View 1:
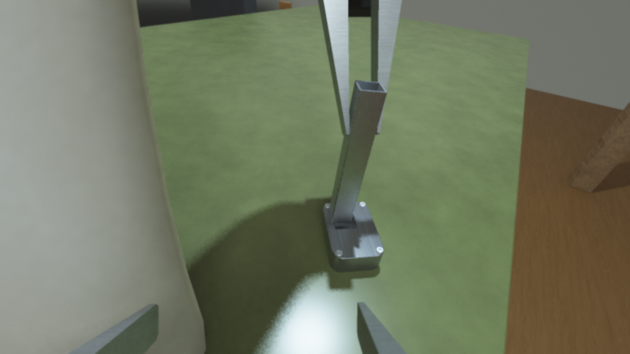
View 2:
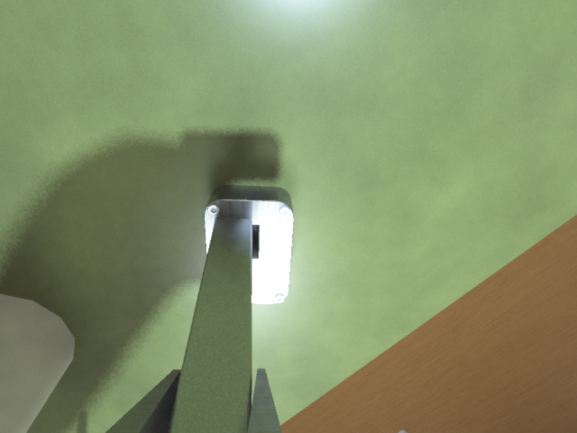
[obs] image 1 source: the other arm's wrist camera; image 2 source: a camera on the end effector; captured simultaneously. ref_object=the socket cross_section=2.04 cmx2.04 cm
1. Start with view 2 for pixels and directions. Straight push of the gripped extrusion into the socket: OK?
Not yet. Tilt the gripped extrusion's rear end 2° left, pivoting on its leading end. Turn it 4° counterclockwise, as seen from its rear end. Move the gripped extrusion 4.2 mm right and 5.0 mm to the far side. Then push it straight in.
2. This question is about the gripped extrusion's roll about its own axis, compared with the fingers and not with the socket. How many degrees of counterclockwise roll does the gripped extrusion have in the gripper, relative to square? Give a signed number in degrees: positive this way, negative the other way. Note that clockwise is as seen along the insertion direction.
-7
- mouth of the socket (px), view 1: (344,220)
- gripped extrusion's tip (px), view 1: (339,215)
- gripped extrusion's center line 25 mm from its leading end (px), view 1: (344,197)
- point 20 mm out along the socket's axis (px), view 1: (347,205)
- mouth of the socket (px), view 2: (239,242)
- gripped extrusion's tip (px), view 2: (232,234)
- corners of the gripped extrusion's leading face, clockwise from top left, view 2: (215,216), (252,219), (249,250), (213,248)
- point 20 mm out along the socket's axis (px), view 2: (236,262)
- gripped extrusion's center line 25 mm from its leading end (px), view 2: (230,259)
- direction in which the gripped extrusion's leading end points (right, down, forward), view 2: [-0.09, -0.45, 0.89]
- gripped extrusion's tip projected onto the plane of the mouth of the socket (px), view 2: (233,233)
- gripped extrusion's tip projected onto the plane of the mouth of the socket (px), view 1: (339,216)
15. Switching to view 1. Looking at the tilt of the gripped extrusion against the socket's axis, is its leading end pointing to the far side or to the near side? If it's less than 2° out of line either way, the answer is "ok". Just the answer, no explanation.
ok
